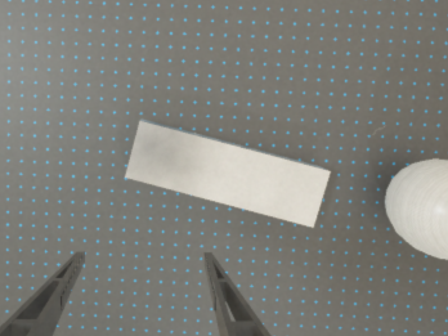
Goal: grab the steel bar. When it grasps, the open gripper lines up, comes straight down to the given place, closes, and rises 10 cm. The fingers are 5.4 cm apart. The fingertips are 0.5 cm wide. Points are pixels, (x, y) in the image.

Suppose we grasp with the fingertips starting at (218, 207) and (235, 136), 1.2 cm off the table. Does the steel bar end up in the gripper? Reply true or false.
true
